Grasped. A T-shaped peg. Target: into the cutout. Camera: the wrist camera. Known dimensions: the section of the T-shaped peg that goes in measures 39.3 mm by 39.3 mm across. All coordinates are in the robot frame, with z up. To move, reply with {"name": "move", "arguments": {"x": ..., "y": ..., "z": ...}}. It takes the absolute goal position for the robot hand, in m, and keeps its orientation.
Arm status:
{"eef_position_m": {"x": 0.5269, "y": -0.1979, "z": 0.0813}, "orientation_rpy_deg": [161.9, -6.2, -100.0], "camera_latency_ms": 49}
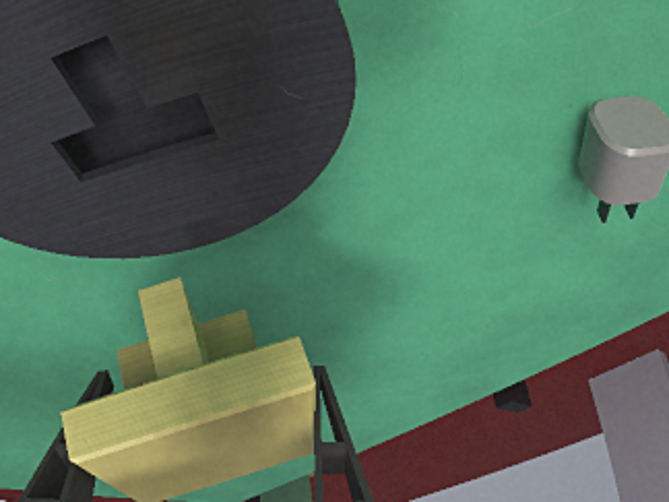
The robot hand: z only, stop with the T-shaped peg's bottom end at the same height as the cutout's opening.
{"name": "move", "arguments": {"x": 0.5269, "y": -0.1979, "z": 0.0404}}
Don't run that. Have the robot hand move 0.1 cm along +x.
{"name": "move", "arguments": {"x": 0.5279, "y": -0.1979, "z": 0.0813}}
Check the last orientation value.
[161.9, -6.2, -100.0]
